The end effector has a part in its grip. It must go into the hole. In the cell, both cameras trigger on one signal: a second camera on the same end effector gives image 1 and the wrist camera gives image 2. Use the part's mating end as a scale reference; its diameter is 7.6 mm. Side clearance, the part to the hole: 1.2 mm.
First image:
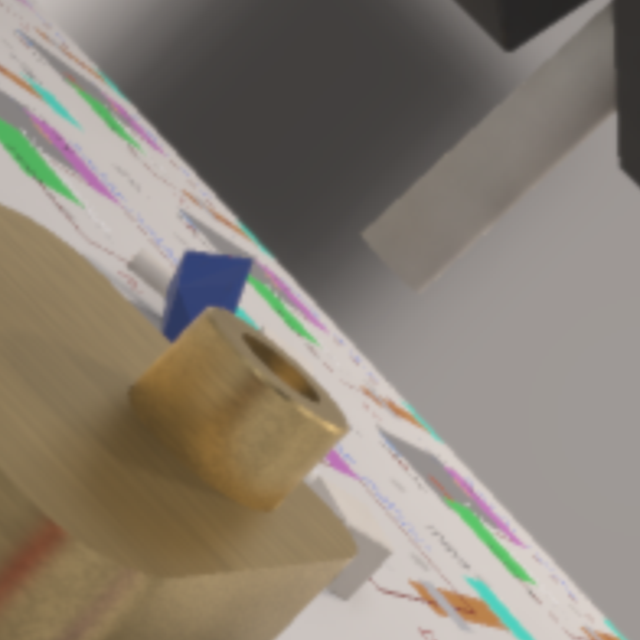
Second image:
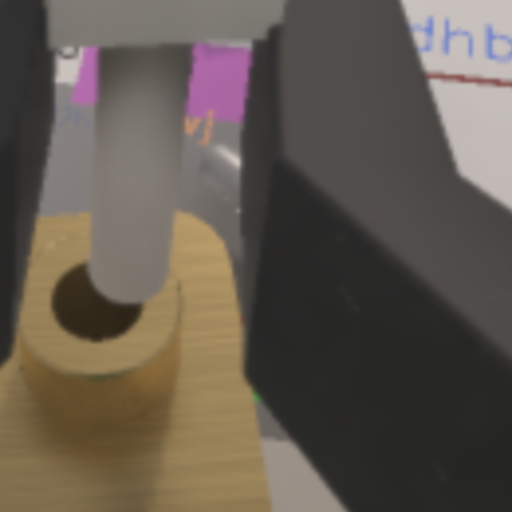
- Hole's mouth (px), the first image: (282, 368)
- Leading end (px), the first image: (391, 264)
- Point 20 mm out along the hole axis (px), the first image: (422, 223)
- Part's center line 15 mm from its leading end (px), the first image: (508, 154)
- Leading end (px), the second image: (128, 268)
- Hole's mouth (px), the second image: (97, 300)
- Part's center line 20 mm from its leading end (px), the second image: (138, 140)
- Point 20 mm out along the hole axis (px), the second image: (91, 188)
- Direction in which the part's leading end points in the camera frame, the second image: [-0.03, 0.69, 0.72]
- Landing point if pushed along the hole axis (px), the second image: (131, 350)
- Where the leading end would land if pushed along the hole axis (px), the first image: (277, 381)
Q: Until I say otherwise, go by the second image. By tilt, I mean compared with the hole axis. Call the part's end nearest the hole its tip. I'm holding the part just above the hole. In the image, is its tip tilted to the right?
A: No
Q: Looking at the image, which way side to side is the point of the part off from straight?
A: Left
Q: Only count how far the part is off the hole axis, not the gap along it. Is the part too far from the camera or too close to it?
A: Too close to the camera, by 6.1 mm.
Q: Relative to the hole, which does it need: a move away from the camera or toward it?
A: away
